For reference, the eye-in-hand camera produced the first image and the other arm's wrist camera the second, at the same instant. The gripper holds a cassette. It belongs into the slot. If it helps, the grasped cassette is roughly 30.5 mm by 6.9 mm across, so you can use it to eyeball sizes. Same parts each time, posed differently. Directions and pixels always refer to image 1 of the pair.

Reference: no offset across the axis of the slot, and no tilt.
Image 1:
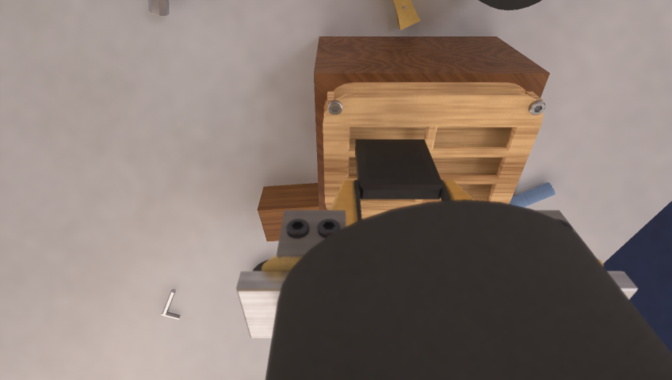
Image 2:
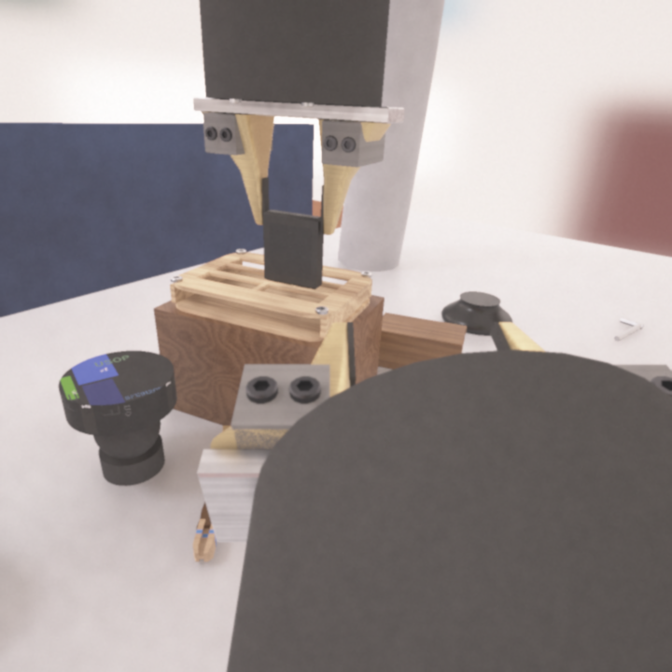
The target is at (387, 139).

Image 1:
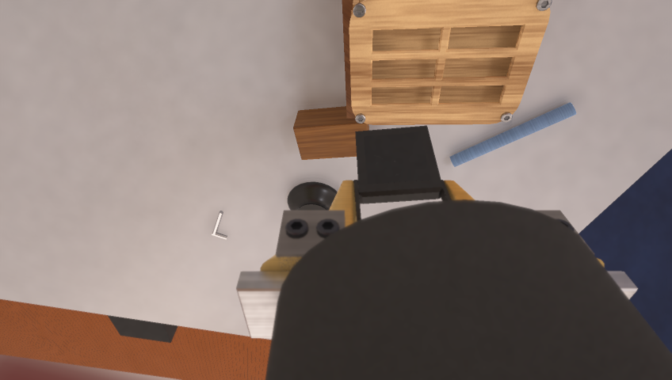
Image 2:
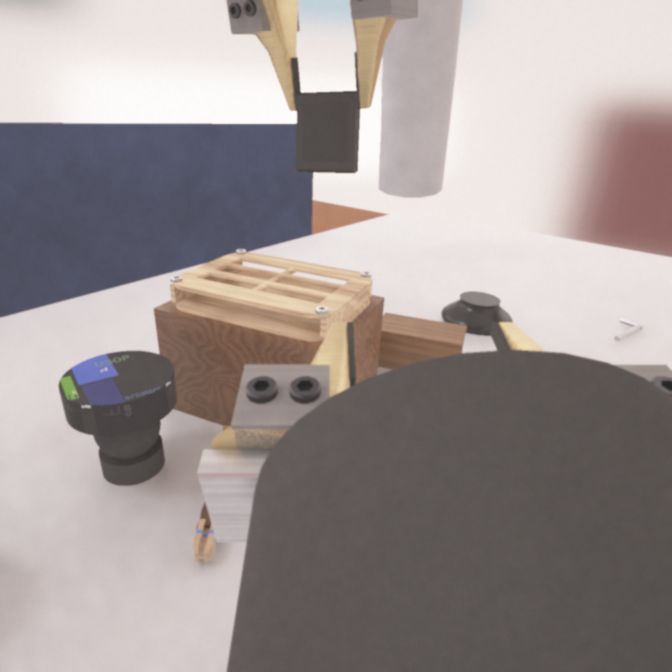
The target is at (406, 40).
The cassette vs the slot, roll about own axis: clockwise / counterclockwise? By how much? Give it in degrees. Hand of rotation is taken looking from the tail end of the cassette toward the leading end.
Counterclockwise, 3 deg
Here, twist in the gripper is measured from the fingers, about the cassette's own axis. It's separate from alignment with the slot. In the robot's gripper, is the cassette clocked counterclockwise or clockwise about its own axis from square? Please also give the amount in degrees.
Counterclockwise, 6 deg
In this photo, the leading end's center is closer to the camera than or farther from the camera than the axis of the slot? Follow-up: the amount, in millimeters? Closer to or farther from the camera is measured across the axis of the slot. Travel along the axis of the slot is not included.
Farther, 14.9 mm

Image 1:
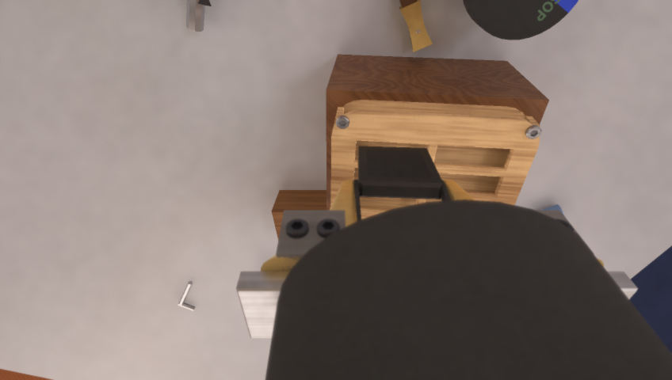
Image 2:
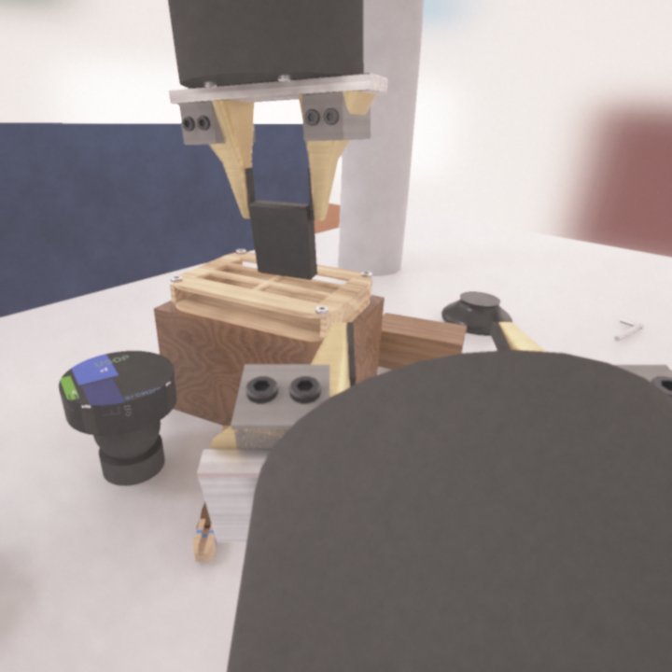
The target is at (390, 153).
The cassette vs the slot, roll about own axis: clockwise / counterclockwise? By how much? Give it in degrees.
Counterclockwise, 1 deg
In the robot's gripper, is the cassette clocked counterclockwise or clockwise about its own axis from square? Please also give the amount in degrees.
Clockwise, 1 deg
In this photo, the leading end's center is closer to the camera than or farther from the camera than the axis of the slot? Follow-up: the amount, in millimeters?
Closer, 7.2 mm

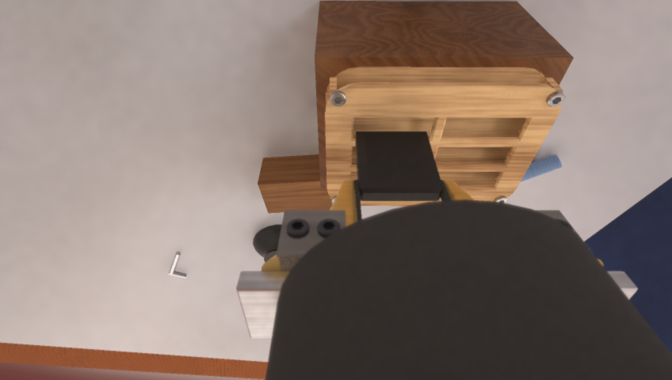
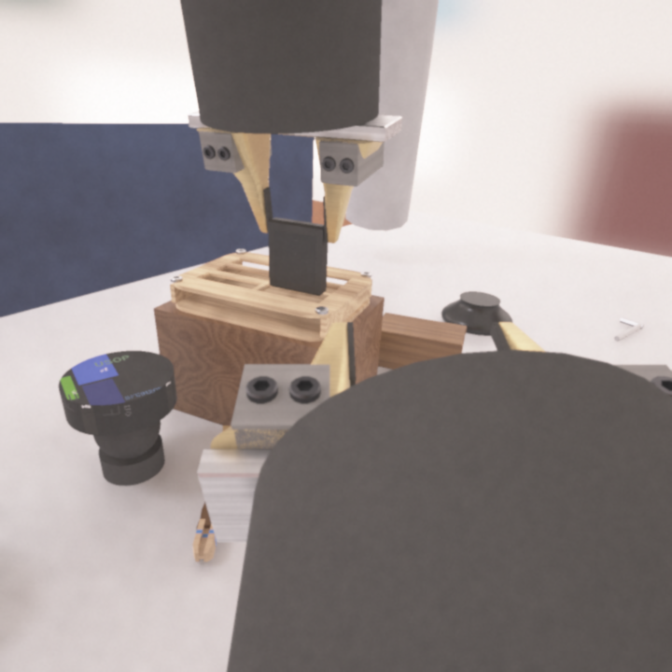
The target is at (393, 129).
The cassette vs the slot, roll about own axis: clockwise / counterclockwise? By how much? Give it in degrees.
0 deg
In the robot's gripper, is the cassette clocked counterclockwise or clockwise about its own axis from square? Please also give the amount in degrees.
0 deg
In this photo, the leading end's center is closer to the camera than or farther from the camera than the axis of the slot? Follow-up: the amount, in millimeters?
Farther, 2.5 mm

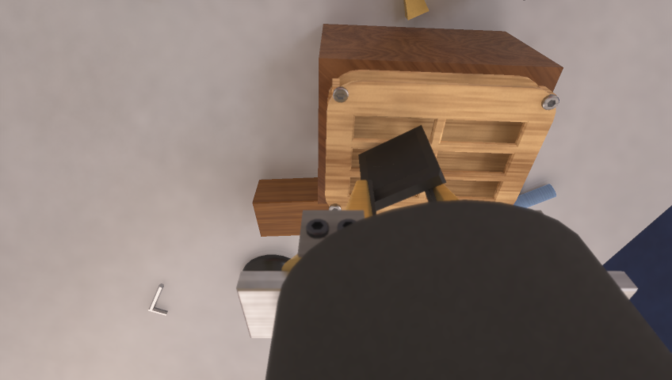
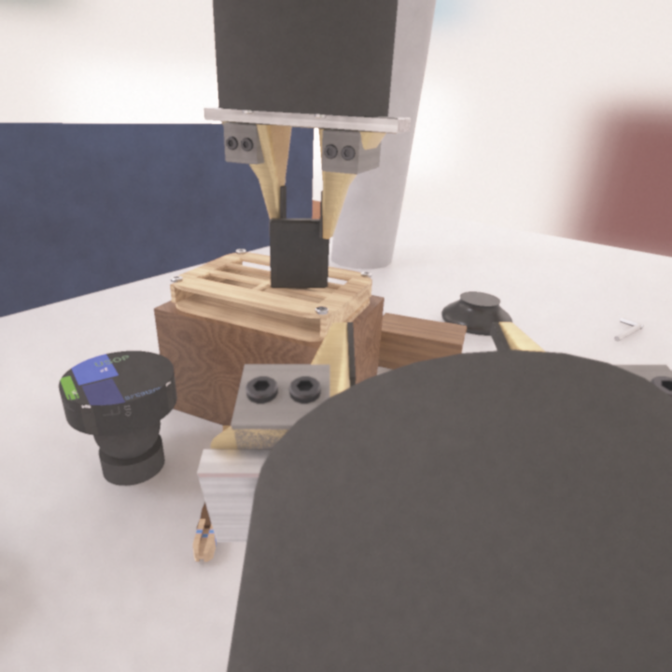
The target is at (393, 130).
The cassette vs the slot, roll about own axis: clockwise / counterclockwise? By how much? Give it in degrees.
Counterclockwise, 32 deg
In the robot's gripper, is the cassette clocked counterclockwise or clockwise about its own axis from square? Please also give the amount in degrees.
Counterclockwise, 30 deg
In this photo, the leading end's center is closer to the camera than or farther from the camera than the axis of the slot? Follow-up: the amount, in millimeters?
Farther, 6.0 mm
